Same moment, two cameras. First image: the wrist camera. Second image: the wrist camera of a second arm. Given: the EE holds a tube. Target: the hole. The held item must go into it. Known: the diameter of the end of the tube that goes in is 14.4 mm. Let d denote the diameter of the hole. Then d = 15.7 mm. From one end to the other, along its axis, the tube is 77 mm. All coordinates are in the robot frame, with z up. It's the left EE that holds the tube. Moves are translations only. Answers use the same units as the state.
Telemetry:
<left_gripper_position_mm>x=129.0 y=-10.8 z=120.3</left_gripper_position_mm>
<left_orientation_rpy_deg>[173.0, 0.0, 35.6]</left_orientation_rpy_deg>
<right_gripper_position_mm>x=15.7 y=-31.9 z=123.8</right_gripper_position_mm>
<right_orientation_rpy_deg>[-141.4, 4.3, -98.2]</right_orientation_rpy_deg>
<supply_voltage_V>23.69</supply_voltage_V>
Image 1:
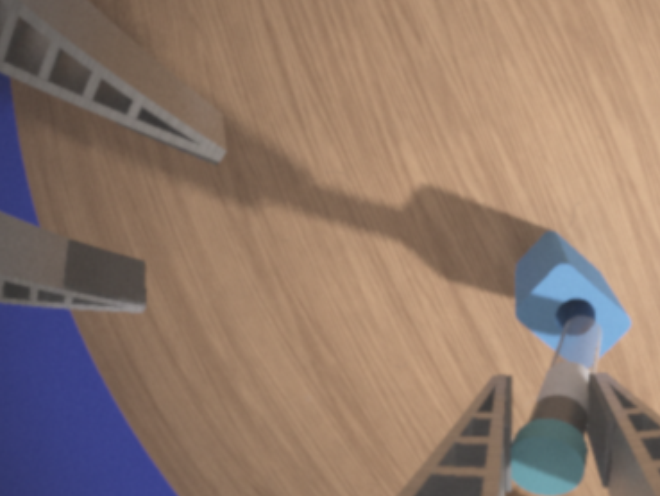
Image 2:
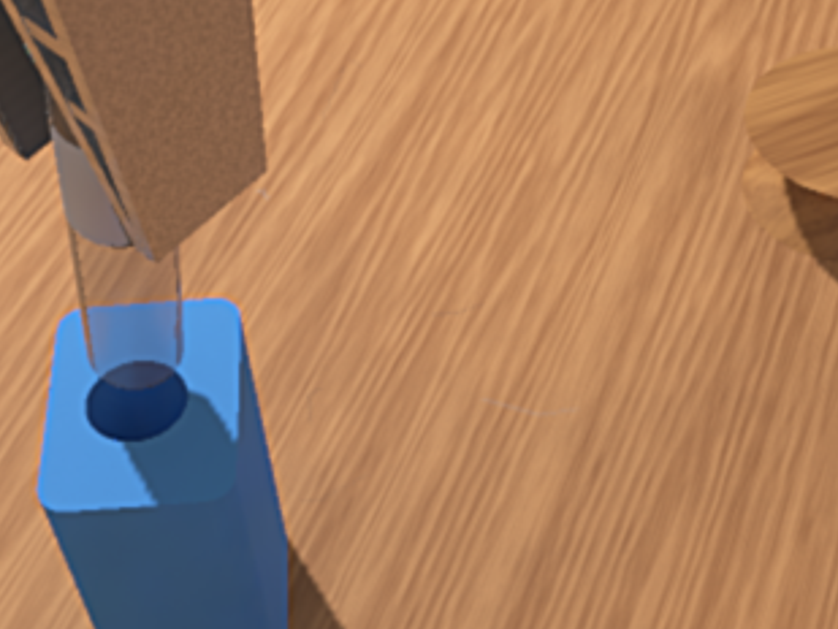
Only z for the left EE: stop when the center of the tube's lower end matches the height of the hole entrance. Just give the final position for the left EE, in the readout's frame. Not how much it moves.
x=129.0 y=-10.8 z=112.6
